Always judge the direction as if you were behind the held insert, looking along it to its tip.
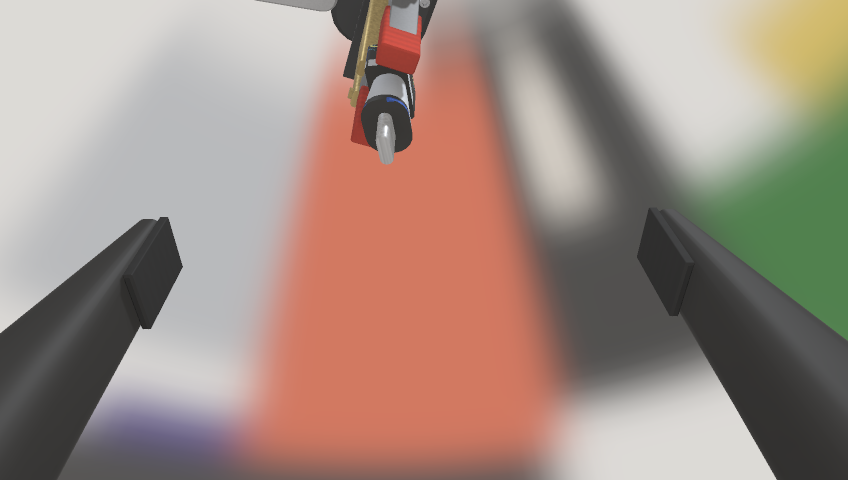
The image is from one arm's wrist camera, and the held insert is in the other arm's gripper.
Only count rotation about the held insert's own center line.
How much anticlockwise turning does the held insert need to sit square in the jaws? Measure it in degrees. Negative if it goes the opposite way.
26
